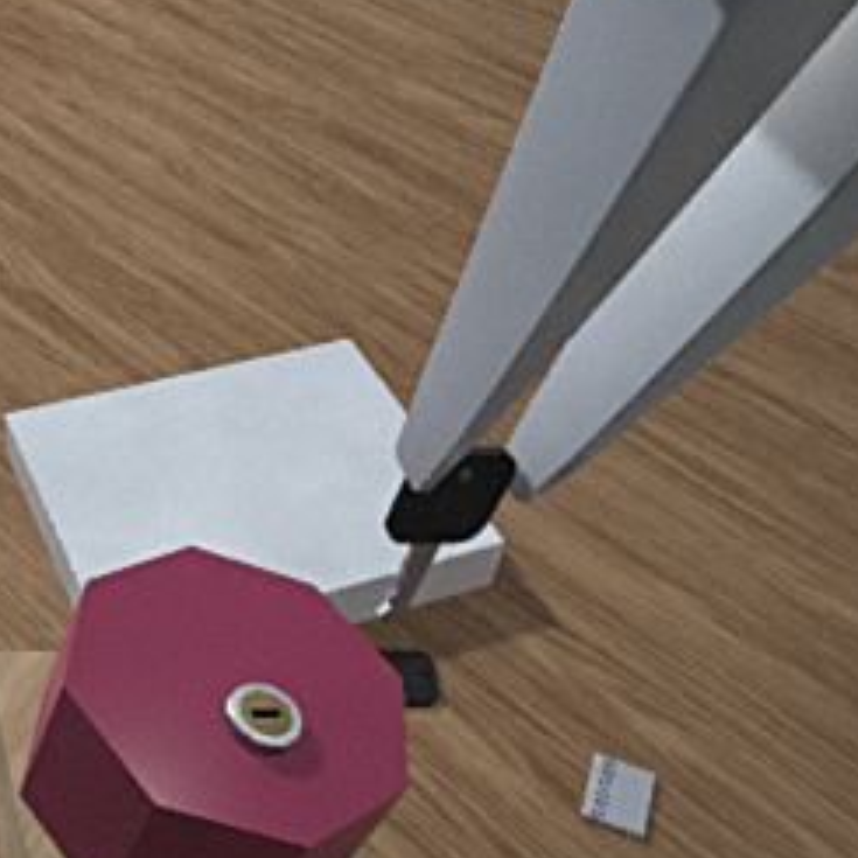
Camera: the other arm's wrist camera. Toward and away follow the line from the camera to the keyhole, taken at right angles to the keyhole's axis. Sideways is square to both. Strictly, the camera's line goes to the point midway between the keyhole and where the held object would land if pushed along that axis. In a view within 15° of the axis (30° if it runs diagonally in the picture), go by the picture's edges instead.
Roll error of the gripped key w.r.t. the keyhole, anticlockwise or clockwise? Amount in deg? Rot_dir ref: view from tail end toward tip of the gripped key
Can't tell exactly from this view: somewhere between 11 deg clockwise and 26 deg anticlockwise. A closer look or another angle would help.
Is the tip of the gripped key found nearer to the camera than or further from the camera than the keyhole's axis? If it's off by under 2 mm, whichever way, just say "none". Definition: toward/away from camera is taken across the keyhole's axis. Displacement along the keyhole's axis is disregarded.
further
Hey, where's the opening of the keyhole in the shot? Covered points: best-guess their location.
(266, 713)
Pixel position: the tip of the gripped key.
(384, 621)
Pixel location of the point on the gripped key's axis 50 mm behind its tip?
(469, 460)
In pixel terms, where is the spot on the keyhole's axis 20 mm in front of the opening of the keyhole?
(300, 657)
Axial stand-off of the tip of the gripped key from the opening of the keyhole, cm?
1.15 cm
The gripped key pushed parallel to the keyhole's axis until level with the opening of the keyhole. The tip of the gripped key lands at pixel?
(364, 651)
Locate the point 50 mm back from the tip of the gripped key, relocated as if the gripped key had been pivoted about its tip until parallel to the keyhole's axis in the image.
(486, 468)
